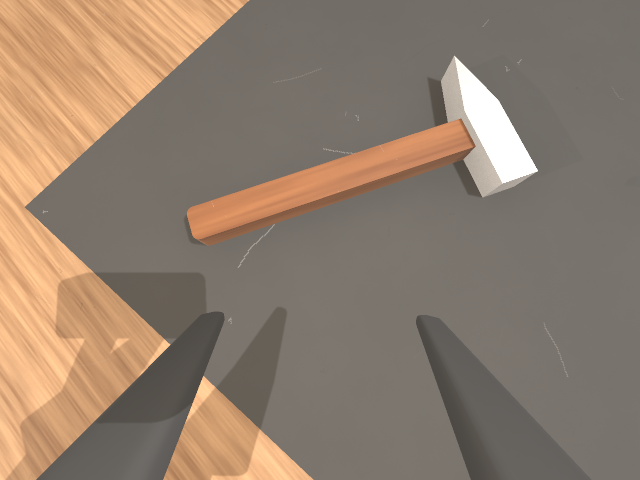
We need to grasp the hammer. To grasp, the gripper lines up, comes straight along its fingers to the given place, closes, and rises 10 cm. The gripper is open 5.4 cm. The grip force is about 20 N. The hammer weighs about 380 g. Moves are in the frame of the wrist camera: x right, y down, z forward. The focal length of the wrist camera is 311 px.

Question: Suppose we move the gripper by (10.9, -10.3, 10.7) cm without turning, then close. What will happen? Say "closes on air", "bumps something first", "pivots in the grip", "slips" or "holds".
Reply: closes on air
